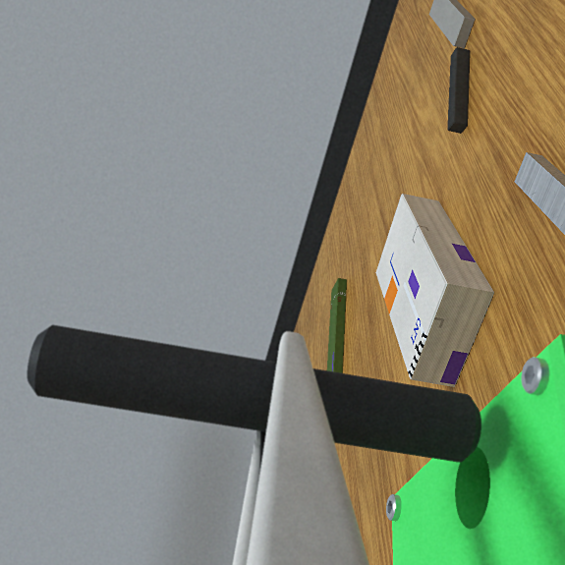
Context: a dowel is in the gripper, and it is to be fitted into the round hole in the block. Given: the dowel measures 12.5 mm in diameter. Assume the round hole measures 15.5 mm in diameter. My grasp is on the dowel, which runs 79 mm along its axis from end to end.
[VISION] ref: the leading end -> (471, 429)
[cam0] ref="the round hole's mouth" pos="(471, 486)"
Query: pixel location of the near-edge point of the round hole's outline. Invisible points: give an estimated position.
(489, 491)
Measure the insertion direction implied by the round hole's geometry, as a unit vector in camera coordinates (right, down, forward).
[0.98, 0.18, 0.13]
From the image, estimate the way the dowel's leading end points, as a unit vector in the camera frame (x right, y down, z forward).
[0.98, 0.17, 0.09]
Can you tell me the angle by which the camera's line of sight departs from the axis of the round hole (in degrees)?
65°
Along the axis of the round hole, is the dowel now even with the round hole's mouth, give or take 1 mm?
no
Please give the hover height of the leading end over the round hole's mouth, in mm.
5 mm
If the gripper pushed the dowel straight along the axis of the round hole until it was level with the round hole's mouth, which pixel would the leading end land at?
(496, 433)
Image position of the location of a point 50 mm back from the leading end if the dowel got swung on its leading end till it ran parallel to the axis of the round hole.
(202, 386)
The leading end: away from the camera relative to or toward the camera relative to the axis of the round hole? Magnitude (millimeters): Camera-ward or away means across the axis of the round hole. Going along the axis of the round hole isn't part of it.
toward, 8 mm
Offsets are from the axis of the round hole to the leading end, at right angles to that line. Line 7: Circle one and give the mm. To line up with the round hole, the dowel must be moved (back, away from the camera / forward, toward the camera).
Back, away from the camera, 8 mm
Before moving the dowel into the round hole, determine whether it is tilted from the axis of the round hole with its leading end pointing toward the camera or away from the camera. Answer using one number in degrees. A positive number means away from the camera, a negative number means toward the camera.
-2
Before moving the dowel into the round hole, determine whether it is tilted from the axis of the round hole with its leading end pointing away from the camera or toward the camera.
toward
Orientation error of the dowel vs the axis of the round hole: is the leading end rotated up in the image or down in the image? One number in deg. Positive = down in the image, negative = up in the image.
0
